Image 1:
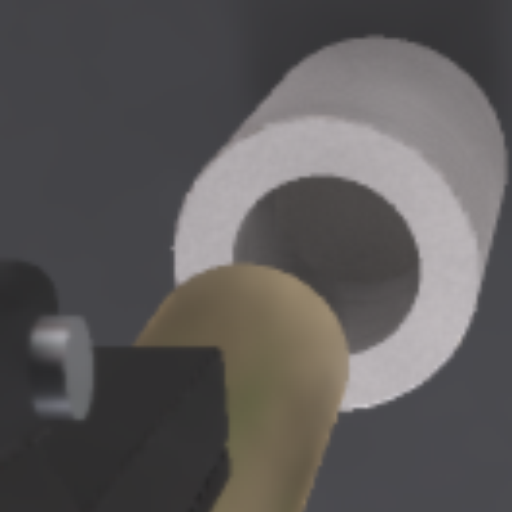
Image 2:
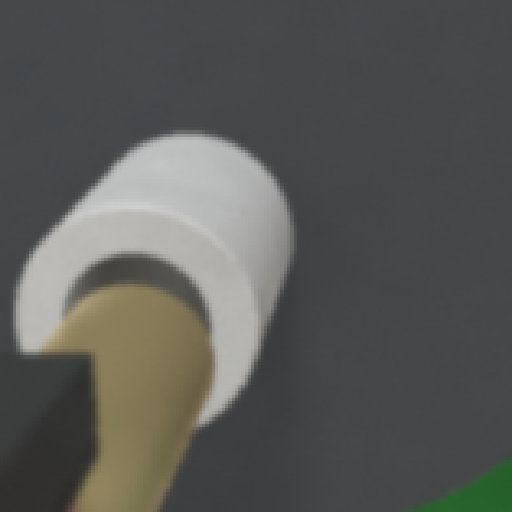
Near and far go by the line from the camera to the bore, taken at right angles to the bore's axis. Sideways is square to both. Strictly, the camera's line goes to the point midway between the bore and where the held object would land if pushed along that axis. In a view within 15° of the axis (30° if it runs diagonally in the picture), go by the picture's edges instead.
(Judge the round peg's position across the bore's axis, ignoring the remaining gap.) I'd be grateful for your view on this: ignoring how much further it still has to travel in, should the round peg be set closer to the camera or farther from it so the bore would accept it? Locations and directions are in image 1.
closer

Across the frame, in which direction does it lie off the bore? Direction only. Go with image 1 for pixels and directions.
left

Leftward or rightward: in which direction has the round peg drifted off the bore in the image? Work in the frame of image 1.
Leftward

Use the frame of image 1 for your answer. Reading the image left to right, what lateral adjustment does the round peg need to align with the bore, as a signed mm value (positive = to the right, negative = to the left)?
+2.5 mm
